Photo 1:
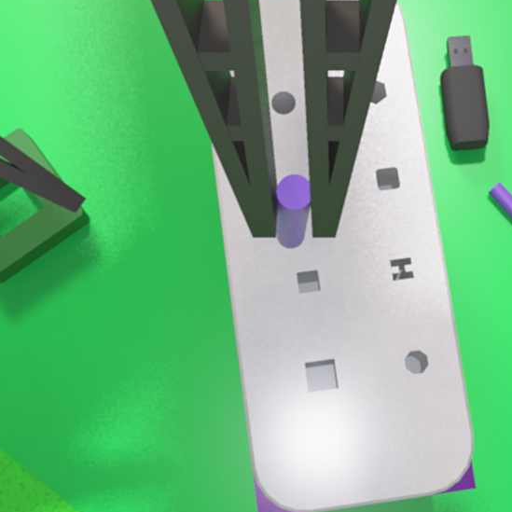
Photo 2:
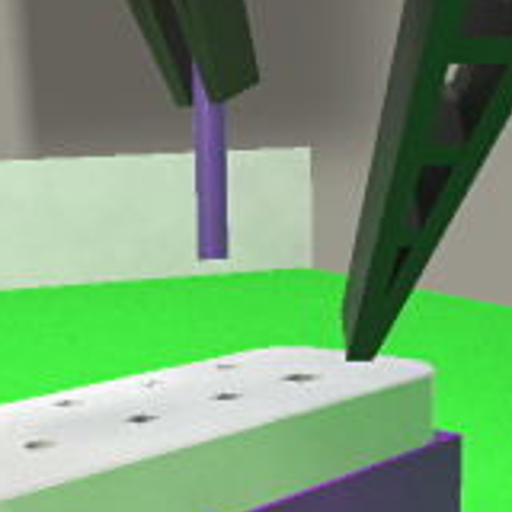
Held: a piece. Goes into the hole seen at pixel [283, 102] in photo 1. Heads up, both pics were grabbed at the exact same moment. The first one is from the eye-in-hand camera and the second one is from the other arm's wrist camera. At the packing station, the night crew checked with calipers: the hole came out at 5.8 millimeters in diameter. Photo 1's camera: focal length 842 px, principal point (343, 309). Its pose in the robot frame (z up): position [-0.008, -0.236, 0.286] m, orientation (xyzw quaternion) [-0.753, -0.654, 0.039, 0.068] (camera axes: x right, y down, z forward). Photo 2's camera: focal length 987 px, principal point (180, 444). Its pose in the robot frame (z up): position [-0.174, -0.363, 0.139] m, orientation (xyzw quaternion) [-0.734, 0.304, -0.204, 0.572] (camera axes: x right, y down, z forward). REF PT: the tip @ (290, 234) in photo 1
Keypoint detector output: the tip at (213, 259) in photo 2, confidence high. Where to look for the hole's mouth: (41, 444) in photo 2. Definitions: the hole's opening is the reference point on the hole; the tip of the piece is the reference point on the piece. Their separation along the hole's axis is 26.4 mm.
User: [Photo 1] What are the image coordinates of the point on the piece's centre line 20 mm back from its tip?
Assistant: (292, 213)
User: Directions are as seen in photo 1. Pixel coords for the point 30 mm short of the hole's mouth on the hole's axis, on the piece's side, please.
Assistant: (277, 43)
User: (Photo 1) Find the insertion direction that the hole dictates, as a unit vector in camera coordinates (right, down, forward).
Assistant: [-0.03, 0.15, 0.99]
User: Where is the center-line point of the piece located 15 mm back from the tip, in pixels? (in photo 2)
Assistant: (211, 173)
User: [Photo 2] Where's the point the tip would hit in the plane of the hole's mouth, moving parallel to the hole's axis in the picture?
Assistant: (218, 403)
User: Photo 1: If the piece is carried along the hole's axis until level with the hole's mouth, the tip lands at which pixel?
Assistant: (294, 262)
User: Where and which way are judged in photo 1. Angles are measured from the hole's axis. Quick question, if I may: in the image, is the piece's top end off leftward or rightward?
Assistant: It is off 2° rightward.
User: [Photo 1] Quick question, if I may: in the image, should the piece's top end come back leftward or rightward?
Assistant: It should come back 2° leftward.
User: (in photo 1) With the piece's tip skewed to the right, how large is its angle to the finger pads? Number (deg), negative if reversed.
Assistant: -5
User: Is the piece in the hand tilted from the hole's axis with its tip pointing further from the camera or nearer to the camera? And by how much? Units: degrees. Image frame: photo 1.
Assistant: 4° further
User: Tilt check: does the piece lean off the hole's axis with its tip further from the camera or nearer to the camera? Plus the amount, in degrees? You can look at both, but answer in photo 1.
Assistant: 4° further
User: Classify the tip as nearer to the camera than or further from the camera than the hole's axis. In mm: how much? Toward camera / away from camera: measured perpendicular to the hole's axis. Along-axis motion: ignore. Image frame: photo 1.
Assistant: 38 mm nearer
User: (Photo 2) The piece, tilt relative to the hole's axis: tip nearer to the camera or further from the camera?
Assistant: nearer
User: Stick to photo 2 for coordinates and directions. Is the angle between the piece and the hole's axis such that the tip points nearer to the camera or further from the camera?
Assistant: nearer
